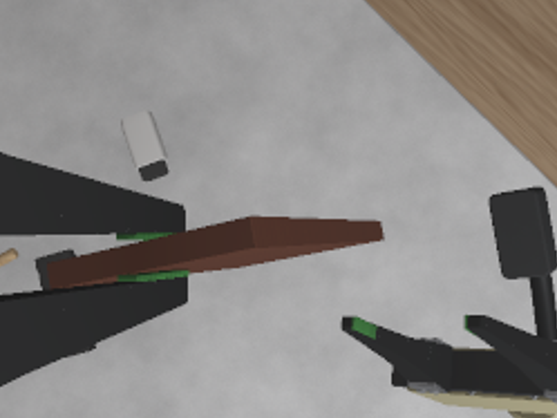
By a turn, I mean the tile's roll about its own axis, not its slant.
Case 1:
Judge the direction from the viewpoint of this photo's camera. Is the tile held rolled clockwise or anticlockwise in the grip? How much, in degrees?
Anticlockwise, 8.9°
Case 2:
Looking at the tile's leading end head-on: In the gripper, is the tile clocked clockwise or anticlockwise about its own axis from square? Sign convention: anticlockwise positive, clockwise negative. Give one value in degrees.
-8.9
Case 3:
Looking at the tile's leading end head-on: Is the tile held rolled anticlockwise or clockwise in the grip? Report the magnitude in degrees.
Clockwise, 8.9°
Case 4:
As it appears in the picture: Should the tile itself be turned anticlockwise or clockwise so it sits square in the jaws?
Clockwise
